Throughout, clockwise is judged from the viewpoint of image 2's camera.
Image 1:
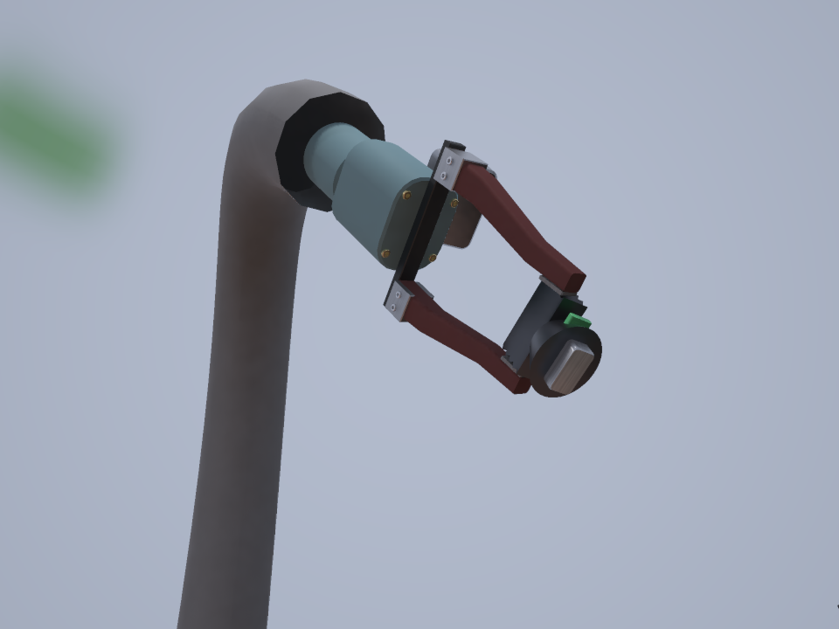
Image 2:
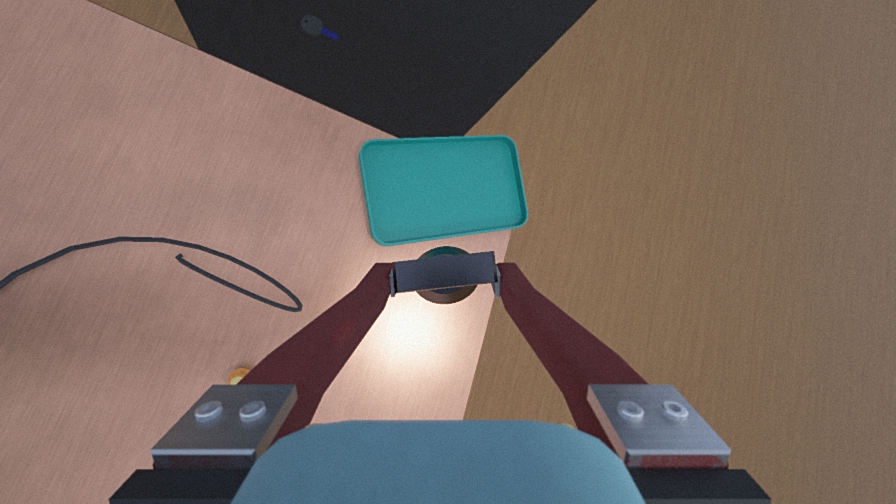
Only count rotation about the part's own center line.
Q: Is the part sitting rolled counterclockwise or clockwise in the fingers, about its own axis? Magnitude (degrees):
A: Counterclockwise, 6 degrees
